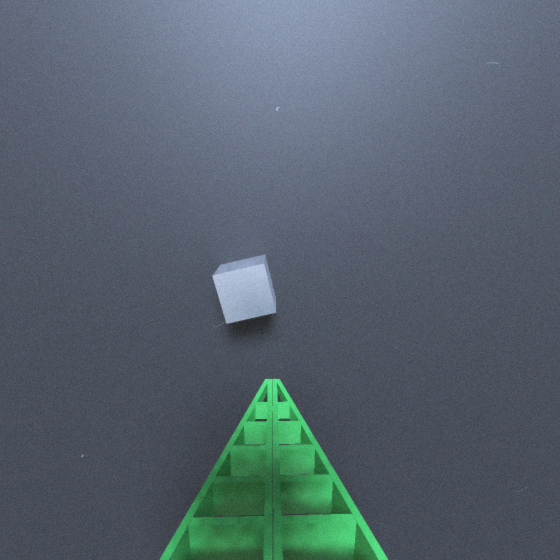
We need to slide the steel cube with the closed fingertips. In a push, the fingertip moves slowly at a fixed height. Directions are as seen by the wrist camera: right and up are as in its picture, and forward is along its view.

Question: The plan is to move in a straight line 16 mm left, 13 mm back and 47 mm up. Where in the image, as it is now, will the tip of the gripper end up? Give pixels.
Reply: (237, 289)

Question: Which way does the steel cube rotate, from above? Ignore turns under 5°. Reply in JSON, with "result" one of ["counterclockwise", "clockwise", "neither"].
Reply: {"result": "clockwise"}

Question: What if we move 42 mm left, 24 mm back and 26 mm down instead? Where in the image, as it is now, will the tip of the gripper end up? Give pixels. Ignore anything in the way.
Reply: (171, 463)

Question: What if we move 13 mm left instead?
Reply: (246, 383)

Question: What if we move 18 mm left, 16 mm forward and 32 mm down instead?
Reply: (240, 430)

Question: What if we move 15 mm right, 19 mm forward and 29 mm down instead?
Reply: (300, 423)

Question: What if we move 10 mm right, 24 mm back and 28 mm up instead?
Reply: (294, 336)

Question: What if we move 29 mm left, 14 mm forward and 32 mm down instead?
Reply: (219, 433)
